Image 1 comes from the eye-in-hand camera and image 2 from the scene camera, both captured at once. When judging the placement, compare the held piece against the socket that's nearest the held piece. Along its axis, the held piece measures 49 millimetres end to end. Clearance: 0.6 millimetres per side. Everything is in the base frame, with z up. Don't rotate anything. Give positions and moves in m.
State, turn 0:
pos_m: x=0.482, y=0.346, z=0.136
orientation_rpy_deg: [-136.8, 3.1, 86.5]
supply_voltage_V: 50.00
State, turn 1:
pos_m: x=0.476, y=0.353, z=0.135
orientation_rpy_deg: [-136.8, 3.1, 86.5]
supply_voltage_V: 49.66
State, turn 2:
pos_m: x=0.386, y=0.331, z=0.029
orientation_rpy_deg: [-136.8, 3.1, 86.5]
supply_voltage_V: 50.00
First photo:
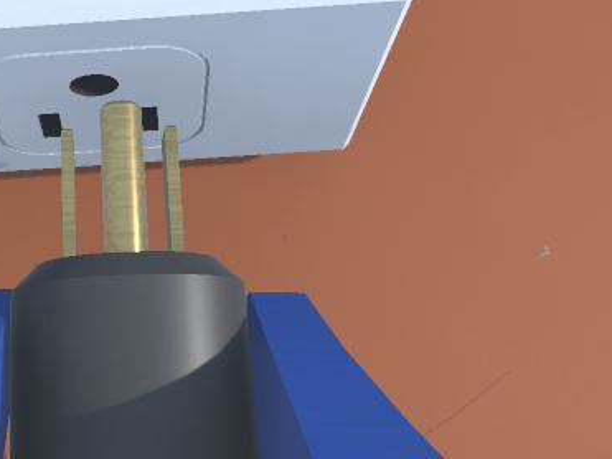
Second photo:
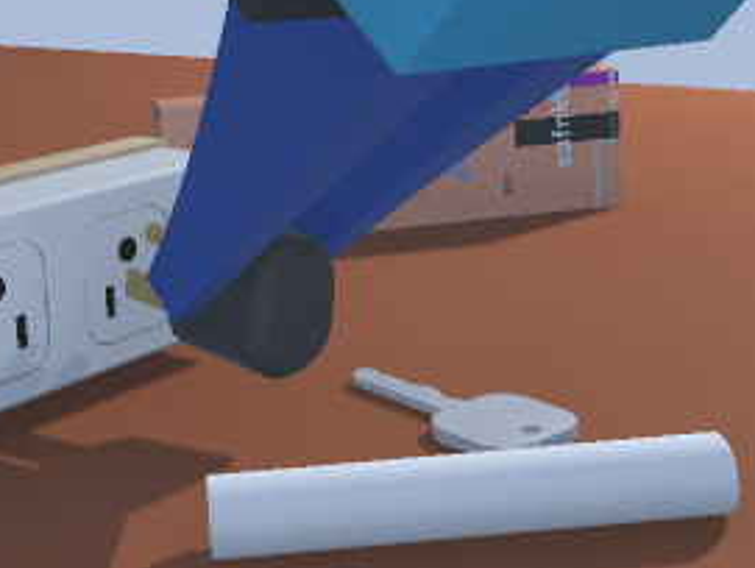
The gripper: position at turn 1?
x=0.476, y=0.353, z=0.135
